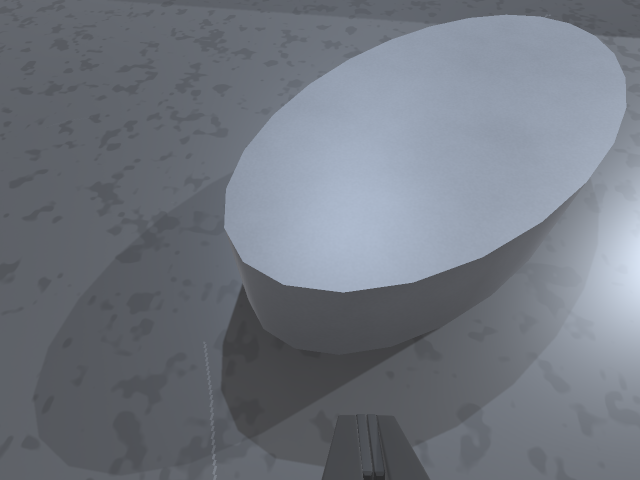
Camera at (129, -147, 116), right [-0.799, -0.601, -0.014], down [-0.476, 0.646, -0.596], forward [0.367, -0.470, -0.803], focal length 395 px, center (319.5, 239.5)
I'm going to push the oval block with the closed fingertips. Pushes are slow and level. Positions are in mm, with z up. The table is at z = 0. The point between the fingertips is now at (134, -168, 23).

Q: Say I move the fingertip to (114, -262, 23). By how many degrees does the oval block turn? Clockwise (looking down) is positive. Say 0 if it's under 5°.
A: 0

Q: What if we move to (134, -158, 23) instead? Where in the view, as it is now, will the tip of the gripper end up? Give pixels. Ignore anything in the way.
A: (339, 464)

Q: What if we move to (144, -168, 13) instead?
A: (329, 407)
